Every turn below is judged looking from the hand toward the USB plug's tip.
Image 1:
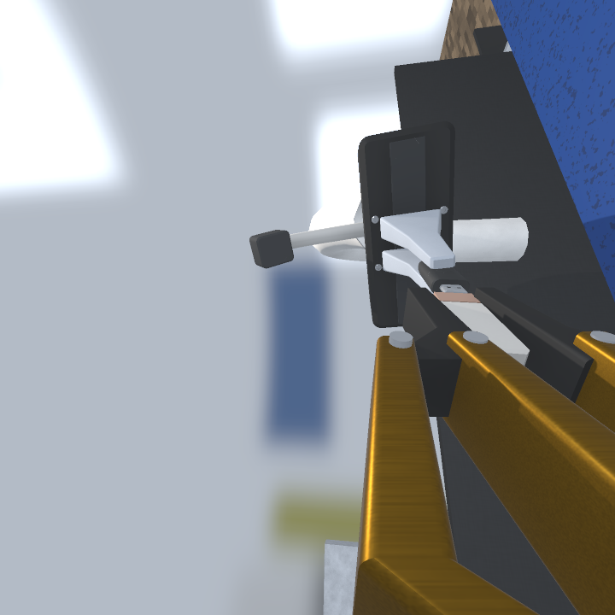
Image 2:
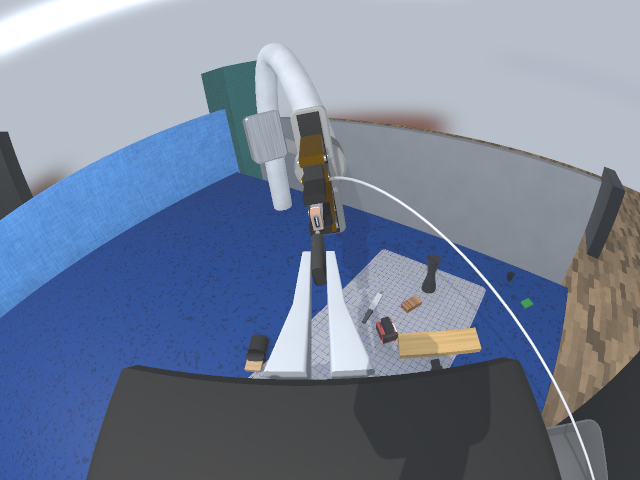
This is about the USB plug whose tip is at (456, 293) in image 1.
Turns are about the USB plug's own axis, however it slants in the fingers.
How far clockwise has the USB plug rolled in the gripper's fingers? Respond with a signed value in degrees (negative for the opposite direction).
-9
